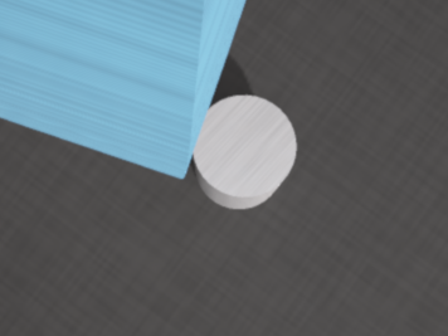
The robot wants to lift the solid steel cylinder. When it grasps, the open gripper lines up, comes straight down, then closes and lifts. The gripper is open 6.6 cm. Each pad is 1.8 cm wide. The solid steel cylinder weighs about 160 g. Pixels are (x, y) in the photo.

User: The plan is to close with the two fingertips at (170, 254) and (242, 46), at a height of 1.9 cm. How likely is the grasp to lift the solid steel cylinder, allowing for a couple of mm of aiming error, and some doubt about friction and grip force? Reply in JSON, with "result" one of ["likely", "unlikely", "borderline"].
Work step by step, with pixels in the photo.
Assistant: Way in: clear.
The fingers overlap it by 1.2 cm from their tips.
Width at the pads: 2.8 cm
Once gripped, the pads press on it head-on.
Weight: about 160 g
Center of mass: (241, 156), 0.9 cm horizontally from the middle of where it's gripped
The pads can hold that.
Answer: {"result": "likely"}
